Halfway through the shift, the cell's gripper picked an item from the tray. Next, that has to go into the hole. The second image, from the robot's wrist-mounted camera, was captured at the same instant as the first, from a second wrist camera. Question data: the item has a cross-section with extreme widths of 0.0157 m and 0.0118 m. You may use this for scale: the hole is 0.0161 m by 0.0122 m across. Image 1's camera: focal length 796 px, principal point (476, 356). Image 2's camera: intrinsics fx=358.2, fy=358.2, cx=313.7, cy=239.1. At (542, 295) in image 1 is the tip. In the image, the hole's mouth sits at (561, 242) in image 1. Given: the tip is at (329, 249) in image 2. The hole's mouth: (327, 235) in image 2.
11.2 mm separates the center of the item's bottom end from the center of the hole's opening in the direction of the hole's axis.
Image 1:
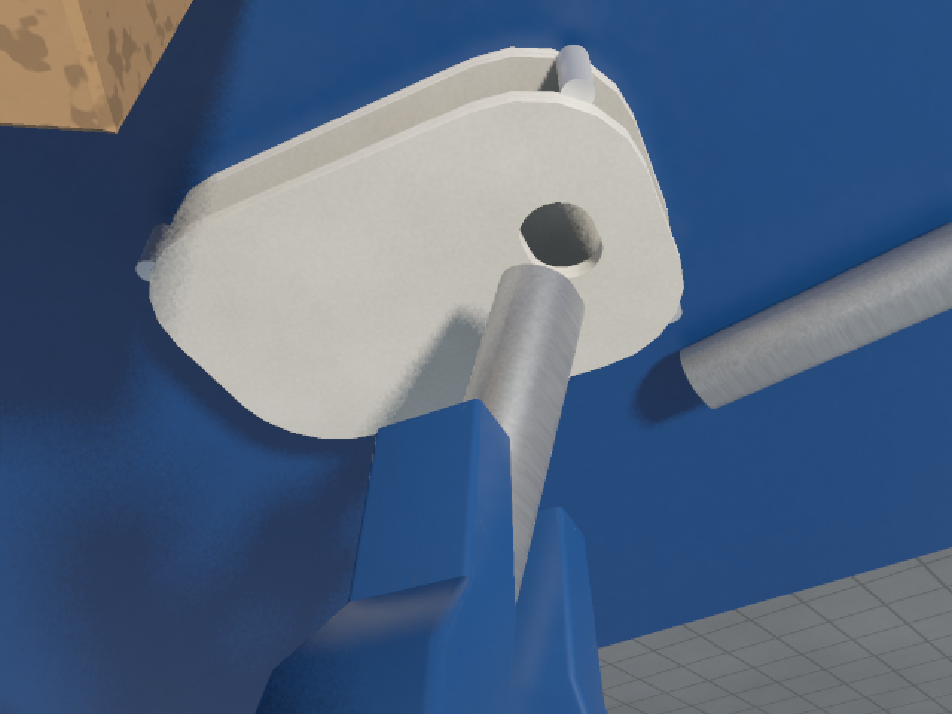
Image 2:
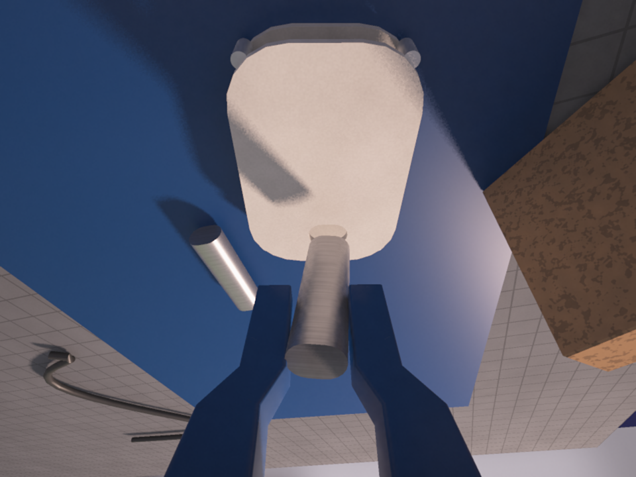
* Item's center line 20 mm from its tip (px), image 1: (512, 408)
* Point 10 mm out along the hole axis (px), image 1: (565, 283)
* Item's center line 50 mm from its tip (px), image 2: (318, 344)
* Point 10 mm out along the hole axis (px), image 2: (328, 253)
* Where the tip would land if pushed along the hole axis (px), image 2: (328, 228)
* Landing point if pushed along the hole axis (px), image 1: (539, 249)
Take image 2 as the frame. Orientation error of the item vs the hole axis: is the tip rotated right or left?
Right
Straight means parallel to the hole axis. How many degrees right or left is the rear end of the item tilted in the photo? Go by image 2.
4° left.
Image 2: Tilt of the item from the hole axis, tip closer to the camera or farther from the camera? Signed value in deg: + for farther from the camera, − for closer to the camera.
19
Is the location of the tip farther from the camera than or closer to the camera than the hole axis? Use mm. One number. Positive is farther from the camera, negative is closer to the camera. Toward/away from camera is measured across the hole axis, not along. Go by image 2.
-3.8
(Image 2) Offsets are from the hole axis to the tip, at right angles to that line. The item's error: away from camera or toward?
Toward the camera.
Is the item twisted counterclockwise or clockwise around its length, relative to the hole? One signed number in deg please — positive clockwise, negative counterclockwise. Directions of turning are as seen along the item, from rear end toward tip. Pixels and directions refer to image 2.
-1
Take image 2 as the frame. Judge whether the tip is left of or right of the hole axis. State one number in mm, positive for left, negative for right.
-0.3
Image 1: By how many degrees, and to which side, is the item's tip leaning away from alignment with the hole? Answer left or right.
16 degrees, right
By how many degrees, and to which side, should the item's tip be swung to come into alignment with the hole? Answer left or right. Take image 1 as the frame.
16 degrees, left
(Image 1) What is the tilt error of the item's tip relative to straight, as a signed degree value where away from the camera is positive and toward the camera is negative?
-11°
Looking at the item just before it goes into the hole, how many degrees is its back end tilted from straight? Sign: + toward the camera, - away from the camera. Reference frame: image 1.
-11°
